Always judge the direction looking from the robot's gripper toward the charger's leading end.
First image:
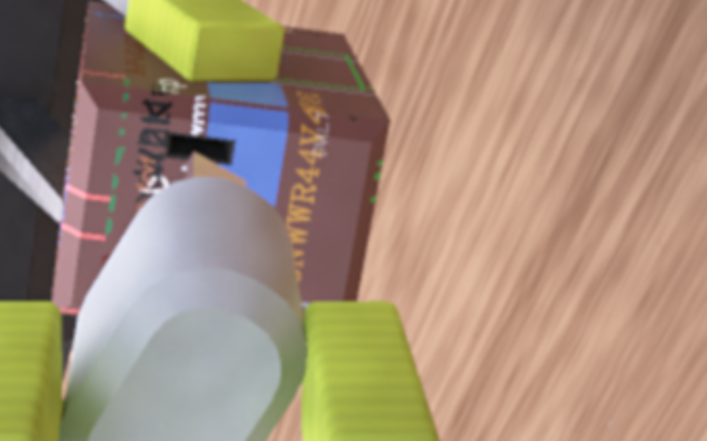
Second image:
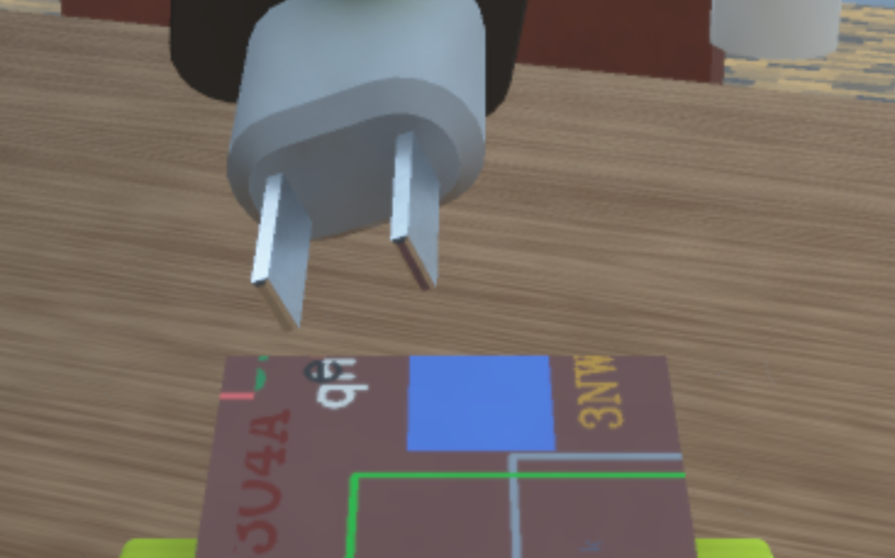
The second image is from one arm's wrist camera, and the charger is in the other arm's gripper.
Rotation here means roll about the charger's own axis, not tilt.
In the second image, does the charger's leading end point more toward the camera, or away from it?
toward

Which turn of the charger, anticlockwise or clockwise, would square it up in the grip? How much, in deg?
30° anticlockwise
